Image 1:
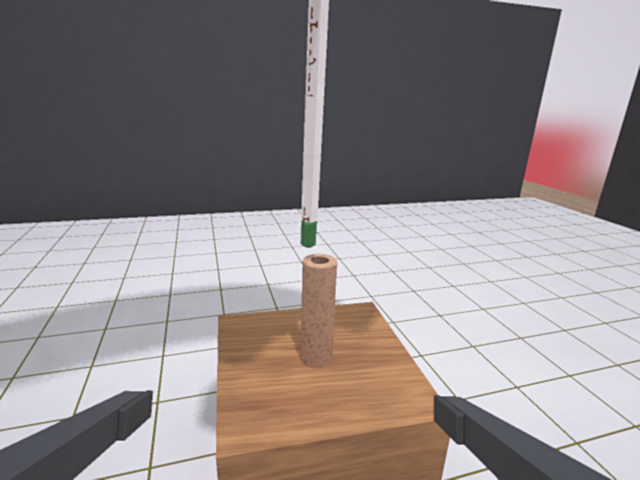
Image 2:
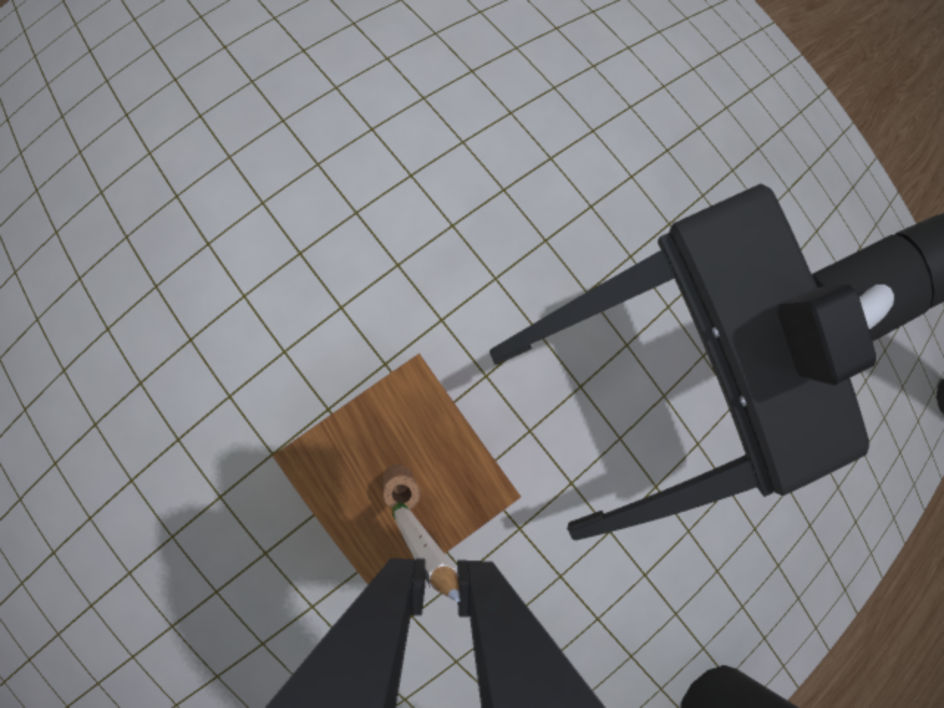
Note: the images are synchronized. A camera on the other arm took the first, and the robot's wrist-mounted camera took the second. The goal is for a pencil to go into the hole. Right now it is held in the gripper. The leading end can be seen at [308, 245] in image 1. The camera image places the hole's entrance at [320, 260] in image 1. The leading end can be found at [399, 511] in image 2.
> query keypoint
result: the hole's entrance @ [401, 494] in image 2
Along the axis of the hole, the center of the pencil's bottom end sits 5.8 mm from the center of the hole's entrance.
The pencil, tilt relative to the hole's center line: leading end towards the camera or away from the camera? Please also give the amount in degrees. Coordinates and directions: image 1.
Away, 4°

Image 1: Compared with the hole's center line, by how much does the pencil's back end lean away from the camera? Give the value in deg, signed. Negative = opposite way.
-4

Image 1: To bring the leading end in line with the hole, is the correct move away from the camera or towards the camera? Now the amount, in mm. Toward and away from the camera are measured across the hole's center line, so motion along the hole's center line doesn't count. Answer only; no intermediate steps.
Towards, 4 mm

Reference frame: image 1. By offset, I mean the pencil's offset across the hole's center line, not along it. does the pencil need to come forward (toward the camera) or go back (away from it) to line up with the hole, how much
forward, 4 mm

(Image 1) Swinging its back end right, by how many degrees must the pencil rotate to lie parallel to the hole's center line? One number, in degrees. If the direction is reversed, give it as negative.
-1

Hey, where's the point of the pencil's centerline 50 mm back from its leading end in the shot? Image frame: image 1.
[312, 136]

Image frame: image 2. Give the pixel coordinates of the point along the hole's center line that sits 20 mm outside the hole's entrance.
[403, 501]

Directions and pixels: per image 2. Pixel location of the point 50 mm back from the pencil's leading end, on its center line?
[412, 531]

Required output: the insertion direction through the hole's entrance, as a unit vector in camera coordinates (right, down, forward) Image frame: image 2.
[-0.17, 0.11, 0.98]

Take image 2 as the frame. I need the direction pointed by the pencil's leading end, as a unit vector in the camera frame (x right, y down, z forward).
[-0.22, 0.15, 0.97]

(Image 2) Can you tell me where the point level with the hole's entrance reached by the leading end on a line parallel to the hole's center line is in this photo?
[399, 508]

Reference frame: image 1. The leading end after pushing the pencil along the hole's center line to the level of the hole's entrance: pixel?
[307, 256]

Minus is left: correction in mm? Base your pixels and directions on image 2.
1 mm
